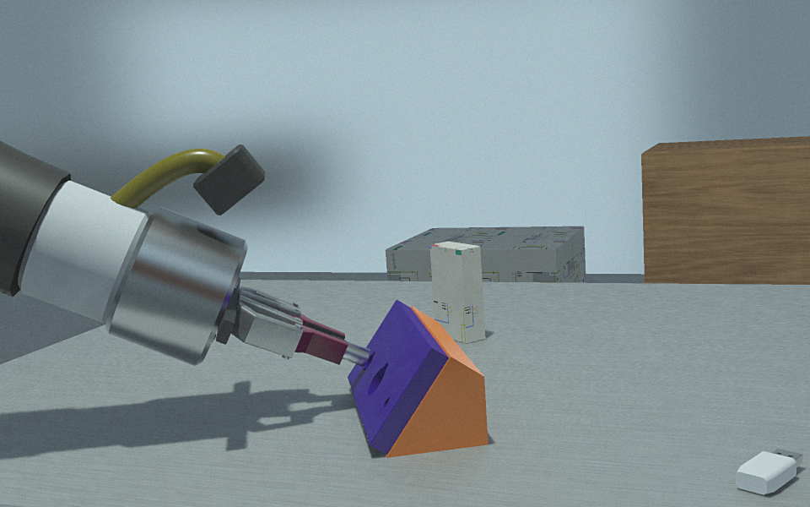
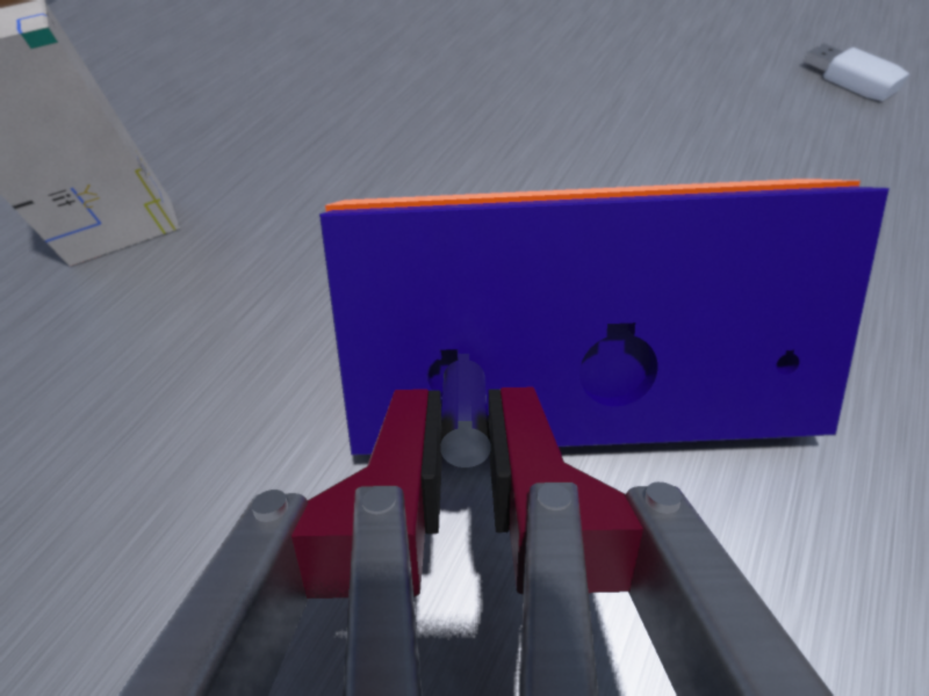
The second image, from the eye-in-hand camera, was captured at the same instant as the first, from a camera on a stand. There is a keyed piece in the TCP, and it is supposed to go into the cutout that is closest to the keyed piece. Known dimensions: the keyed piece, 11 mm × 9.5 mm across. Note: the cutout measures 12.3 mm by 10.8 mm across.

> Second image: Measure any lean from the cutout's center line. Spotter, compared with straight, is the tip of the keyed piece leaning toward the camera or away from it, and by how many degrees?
Toward the camera, 9°
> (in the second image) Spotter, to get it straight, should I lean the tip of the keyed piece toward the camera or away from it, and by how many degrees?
Away from the camera, 9°
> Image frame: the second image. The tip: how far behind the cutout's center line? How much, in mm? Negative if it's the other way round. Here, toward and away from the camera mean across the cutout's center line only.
-1.4
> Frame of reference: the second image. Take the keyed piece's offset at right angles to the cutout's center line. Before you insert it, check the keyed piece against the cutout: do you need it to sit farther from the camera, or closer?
Farther
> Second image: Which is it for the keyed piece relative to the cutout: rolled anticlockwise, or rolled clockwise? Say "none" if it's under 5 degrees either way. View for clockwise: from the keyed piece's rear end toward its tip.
none
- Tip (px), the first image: [366, 359]
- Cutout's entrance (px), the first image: [368, 362]
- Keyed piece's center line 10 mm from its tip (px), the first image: [350, 353]
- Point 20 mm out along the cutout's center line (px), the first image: [340, 345]
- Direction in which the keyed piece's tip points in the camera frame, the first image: [0.91, 0.37, 0.21]
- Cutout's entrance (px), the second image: [450, 378]
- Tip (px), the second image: [464, 377]
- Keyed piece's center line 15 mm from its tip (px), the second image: [464, 416]
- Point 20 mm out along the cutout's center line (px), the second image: [448, 416]
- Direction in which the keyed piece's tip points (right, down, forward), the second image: [-0.01, -0.48, 0.88]
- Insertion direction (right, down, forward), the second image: [0.00, -0.33, 0.95]
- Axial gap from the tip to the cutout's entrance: 2.9 mm
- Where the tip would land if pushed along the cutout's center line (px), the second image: [464, 372]
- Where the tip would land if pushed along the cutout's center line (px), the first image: [370, 361]
